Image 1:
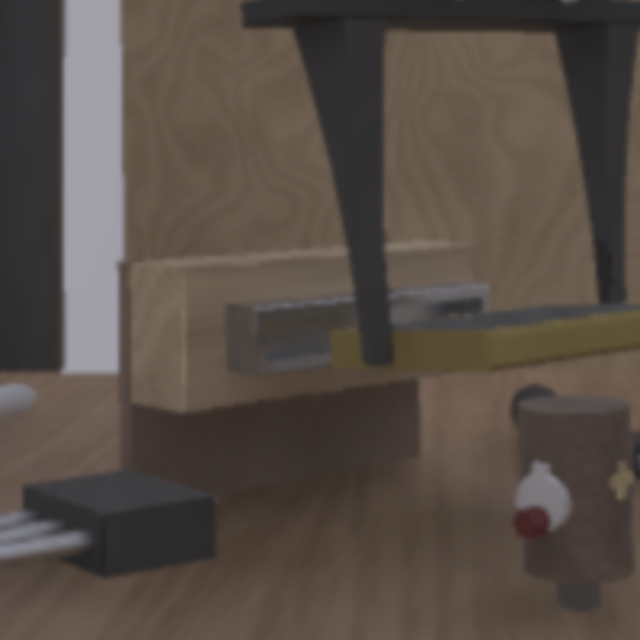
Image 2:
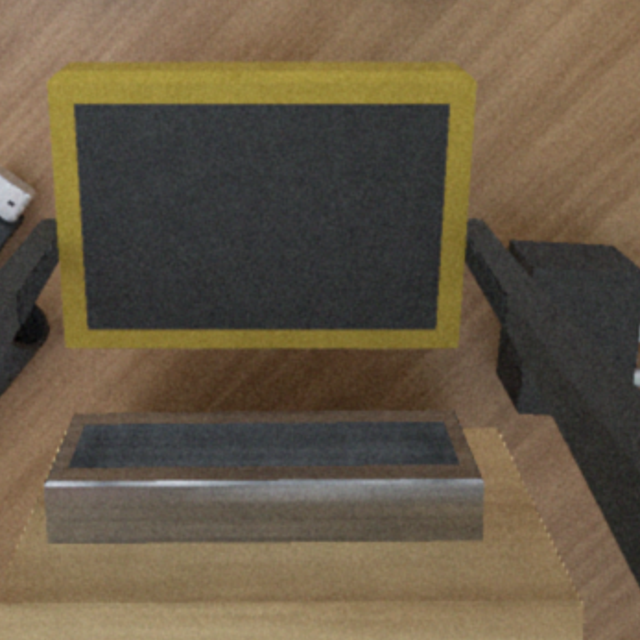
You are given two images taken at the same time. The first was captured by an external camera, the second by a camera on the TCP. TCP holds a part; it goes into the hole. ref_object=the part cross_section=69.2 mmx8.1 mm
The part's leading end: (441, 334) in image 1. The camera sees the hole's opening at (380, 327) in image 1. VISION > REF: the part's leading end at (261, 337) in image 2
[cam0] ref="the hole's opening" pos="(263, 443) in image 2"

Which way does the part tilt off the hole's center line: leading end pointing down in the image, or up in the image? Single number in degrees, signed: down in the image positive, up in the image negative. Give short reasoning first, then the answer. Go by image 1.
Leading end at (441, 334)
50 mm back along its center line: (601, 335)
If it were straight, that would be at (605, 353)
The difference has a component of 17.3 px up in the image
At about 4.8 px/mm, that's 17.3 / 4.8 = 3.6 mm
Its rear end leans asin(3.6 / 50) = 4° that way, so its leading end points down in the image
Answer: +4

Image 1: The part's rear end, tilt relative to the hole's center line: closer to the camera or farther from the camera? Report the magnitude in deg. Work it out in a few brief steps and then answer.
Leading end at (441, 334)
50 mm back along its center line: (601, 335)
If it were straight, that would be at (605, 353)
The difference has a component of 4.7 px closer to the camera
At about 3.14 px/mm, that's 4.7 / 3.14 = 1.5 mm
Its rear end leans asin(1.5 / 50) = 2° that way, so its leading end points farther from the camera
Answer: Closer, 2°

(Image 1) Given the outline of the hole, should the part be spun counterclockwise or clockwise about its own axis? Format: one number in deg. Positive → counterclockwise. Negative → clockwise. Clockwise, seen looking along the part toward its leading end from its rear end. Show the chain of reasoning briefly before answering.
Across its leading end, its midline runs from (440, 322) to (442, 345)
Matched to the hole, that would run from (440, 322) to (442, 345)
So it's rolled about 0°
Answer: 0

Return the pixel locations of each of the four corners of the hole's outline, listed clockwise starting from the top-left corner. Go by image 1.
(266, 320), (482, 297), (483, 333), (267, 361)

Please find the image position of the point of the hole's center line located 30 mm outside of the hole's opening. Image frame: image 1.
(467, 337)

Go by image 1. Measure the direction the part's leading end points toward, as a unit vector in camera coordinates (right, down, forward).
[-0.61, 0.14, 0.78]

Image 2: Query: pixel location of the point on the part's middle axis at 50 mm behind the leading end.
(261, 74)

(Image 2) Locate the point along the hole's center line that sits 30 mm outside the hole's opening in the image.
(260, 292)

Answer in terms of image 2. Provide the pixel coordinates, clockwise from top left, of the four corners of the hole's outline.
(84, 424), (443, 421), (460, 464), (67, 467)

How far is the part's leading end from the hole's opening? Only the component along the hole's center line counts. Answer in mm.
21.2 mm

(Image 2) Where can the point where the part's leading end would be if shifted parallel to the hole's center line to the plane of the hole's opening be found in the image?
(263, 444)

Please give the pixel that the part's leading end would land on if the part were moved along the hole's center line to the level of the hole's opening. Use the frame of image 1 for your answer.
(380, 327)
